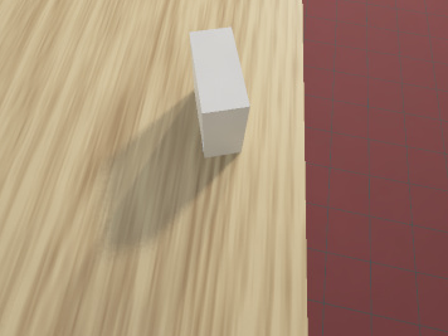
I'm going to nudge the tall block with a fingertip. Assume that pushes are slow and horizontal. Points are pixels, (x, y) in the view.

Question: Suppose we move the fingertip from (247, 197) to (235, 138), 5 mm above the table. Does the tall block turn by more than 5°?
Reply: Yes

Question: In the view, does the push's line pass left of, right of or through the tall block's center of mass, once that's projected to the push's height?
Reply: Right of it

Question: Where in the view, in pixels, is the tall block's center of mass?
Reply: (217, 96)

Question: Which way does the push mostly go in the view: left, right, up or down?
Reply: up
